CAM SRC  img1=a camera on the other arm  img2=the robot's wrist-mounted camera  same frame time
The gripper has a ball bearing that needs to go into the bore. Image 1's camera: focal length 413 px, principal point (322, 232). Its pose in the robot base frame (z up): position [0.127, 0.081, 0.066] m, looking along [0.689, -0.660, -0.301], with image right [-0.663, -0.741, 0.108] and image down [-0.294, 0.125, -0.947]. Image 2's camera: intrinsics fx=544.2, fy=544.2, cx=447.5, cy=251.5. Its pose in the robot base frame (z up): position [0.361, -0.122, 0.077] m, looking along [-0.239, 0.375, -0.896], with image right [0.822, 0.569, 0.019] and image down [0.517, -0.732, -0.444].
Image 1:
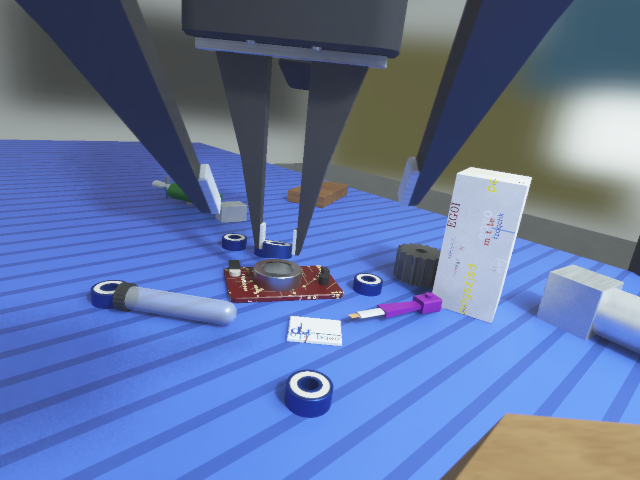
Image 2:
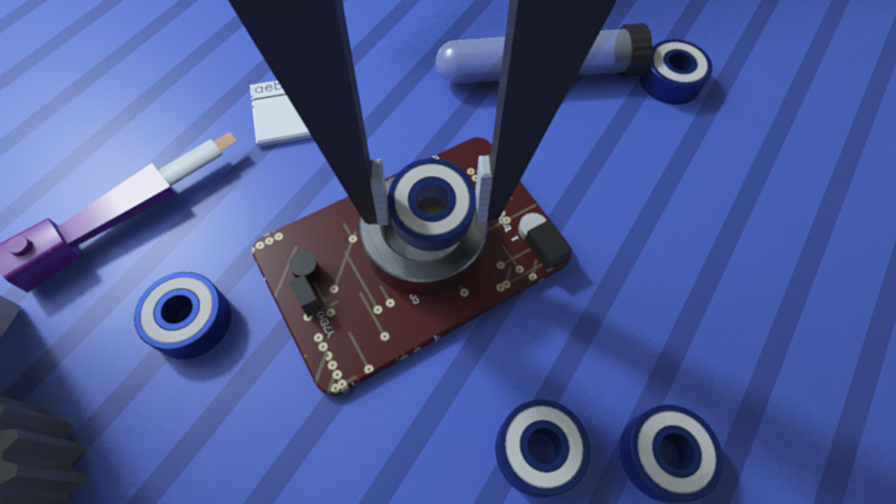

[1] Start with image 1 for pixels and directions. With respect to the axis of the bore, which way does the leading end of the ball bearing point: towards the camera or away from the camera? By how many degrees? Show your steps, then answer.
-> If it were straight, the ball bearing would be seen about 69° from end-on
It's seen about 80° from end-on
Its top leans 80 - 69 = 11° away from the camera, so its leading end points towards the camera
Answer: Towards, 11°
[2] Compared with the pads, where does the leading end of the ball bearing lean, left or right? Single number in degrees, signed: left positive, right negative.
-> -1
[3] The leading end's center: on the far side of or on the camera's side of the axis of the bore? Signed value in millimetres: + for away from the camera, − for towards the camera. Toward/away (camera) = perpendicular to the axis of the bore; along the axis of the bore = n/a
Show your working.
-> Image 1: leading end at (276, 255), bore at (278, 267)
Image 2: leading end at (431, 211), bore at (423, 222)
Let g be the gap along the axis, d the offset away from image 1's camera, and s the offset to the right in image 1
s ≈ -1.5 mm
In image 1 it looks 7.4 mm out along the axis: 0.92 g + 0.39 d = 7.4
In image 2 it looks 2.5 mm out along the axis: 0.49 g - 0.84 d - 0.22 s = 2.5
Solving: g = 7.3 mm, d = 1.7 mm
Answer: +1.7
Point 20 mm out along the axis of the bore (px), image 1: (280, 238)
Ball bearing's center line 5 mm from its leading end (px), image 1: (277, 248)
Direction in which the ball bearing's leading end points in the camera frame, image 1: [-0.13, 0.99, 0.10]
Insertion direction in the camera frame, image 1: [-0.11, 0.95, 0.30]
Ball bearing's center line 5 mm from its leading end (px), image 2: (431, 203)
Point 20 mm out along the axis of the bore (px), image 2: (421, 175)
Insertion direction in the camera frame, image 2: [-0.02, 0.44, 0.90]
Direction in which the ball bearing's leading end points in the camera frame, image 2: [-0.05, 0.25, 0.97]
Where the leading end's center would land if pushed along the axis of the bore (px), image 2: (431, 226)
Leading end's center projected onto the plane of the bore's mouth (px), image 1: (275, 266)
